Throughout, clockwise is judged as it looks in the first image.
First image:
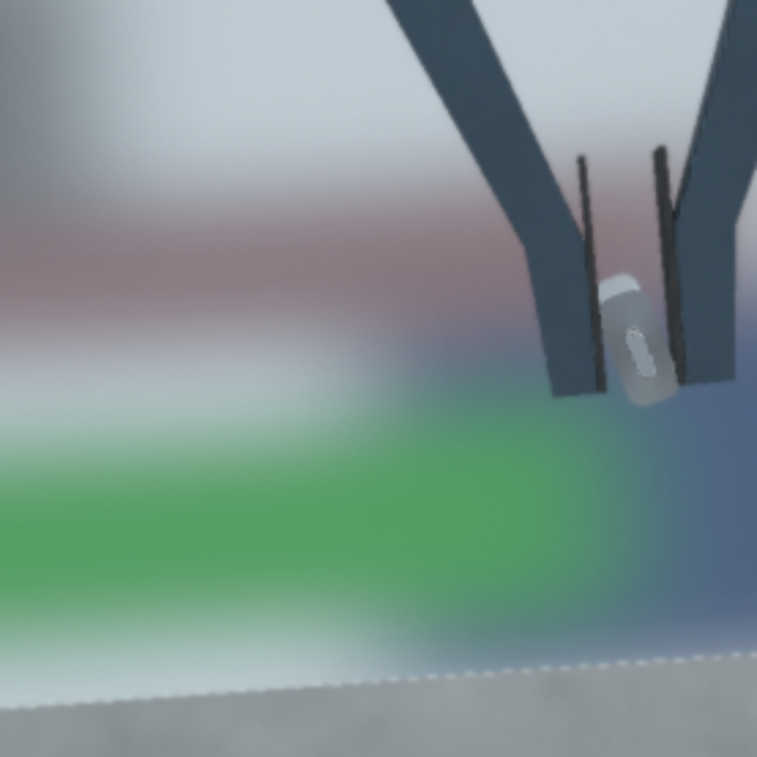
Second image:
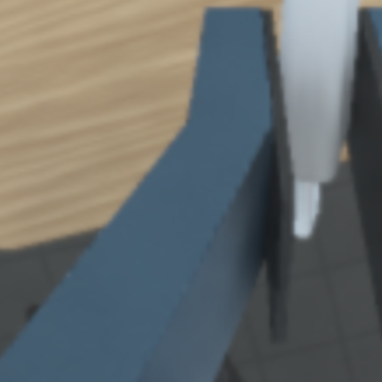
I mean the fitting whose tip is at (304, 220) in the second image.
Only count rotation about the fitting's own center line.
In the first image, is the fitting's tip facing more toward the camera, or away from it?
toward
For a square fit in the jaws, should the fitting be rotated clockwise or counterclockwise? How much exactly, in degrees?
clockwise, 16°
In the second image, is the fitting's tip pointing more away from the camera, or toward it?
away
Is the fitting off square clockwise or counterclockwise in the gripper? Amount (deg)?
counterclockwise, 16°
